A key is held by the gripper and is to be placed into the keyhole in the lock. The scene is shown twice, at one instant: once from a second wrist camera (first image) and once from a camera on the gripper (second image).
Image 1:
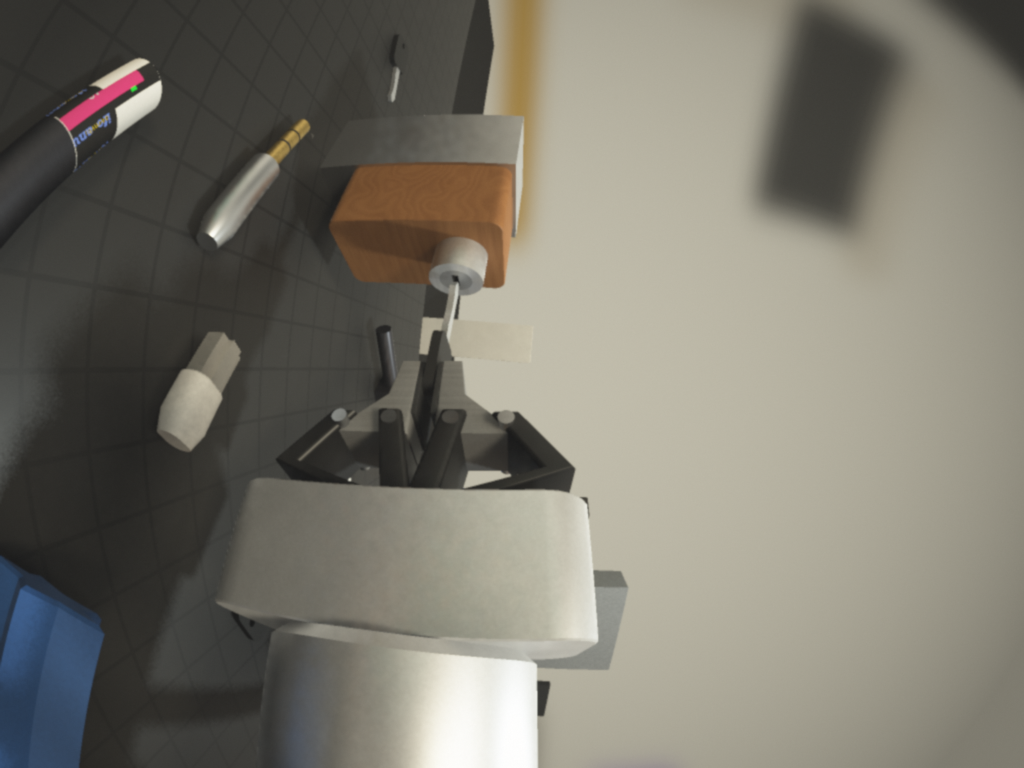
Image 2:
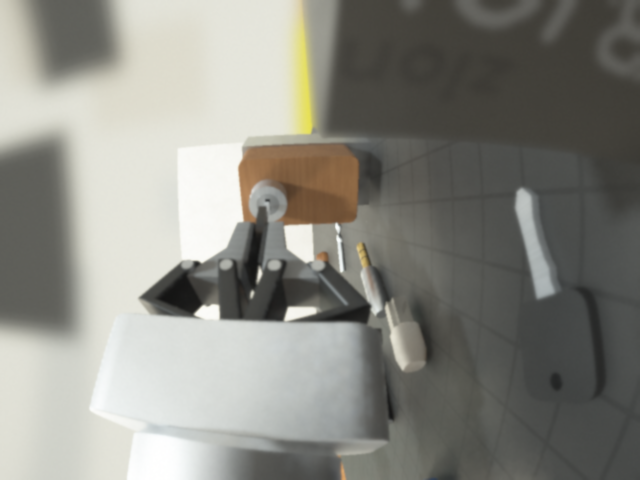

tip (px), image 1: (455, 283)
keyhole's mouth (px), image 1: (455, 280)
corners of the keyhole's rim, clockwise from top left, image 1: (451, 274), (458, 275), (460, 285), (453, 285)
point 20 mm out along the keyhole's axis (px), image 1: (446, 326)
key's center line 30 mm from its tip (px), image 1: (441, 355)
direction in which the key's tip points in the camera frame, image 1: [0.10, -0.93, 0.37]
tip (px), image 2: (267, 205)
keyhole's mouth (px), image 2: (267, 204)
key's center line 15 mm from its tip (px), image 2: (266, 217)
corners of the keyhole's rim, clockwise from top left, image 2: (264, 198), (269, 198), (270, 210), (265, 210)
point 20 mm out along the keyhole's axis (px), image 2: (265, 219)
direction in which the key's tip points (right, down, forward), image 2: [-0.10, -0.47, 0.88]
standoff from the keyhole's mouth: 1 mm
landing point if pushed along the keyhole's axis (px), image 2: (267, 204)
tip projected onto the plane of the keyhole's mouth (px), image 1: (455, 280)

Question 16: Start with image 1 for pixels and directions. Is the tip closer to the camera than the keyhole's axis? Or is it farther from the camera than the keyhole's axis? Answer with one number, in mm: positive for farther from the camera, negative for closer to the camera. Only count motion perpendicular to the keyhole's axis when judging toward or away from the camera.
0

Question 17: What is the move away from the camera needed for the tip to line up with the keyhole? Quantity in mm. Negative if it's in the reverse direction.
0

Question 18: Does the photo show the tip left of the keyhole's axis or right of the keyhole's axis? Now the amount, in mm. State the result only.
0 mm
